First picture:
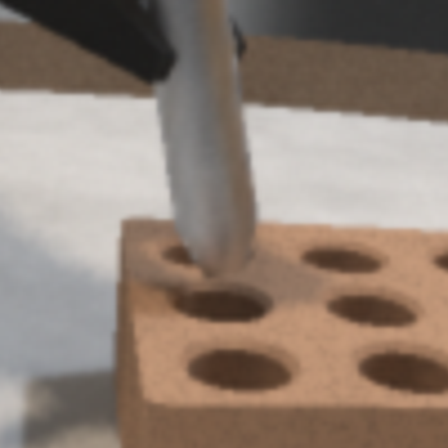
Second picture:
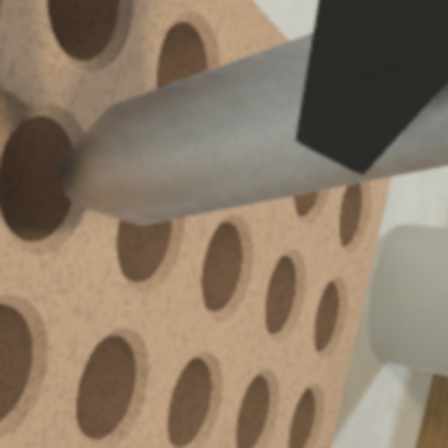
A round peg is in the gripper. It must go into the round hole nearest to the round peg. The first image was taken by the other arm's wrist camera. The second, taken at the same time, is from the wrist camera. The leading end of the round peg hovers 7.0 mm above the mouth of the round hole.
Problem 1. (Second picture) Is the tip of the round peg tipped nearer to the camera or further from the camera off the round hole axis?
further

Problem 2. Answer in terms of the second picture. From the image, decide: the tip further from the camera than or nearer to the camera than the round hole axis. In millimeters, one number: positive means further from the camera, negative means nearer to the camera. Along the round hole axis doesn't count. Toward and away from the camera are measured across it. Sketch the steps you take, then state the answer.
The second picture: tip at [82, 177], round hole at [47, 180]
The first picture: tip at [223, 272], round hole at [220, 300]
Let g be the gap along the axis, d the offset away from the second picture's camera, and s the offset downward in the second picture
s ≈ -1.0 mm
In the second picture it looks 6.0 mm out along the axis: 0.78 g + 0.63 d = 6.0
In the first picture it looks 0.3 mm across the axis (right is positive): 0.93 d + 0.38 s = 0.3
Solving: g = 7.1 mm, d = 0.7 mm
Answer: +0.7

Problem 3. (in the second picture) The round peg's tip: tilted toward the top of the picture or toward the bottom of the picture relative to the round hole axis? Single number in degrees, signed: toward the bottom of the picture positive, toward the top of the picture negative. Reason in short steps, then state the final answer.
Tip at [82, 177]
30 mm back along its center line: [231, 137]
If it were straight, that would be at [245, 191]
The difference has a component of 52.9 px toward the top of the picture
At about 6.96 px/mm, that's 52.9 / 6.96 = 7.6 mm
Its rear end leans asin(7.6 / 30) = 15° that way, so its tip points toward the bottom of the picture
Answer: +15

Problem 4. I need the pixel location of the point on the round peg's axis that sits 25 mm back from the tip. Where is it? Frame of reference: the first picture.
[209, 169]

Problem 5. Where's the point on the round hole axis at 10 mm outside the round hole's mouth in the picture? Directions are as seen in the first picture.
[223, 262]

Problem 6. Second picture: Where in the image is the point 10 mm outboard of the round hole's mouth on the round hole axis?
[92, 184]

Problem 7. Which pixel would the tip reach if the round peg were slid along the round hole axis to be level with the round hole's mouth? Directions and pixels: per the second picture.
[50, 175]

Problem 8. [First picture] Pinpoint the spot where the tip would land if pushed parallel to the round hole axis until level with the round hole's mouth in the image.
[221, 298]

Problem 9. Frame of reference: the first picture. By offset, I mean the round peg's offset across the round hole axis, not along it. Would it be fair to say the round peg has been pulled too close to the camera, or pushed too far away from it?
pushed

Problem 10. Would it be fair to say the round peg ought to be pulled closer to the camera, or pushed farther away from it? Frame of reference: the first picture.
pulled
